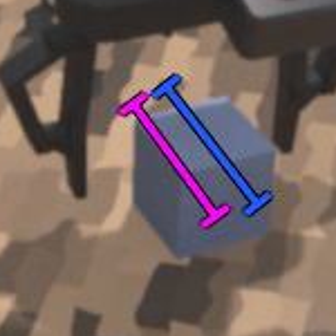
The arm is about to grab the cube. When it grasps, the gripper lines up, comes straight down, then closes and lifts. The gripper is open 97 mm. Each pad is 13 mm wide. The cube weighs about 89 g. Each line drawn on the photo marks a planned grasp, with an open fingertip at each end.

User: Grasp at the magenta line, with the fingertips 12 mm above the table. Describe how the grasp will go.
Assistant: A finger hits the cube on the way in.
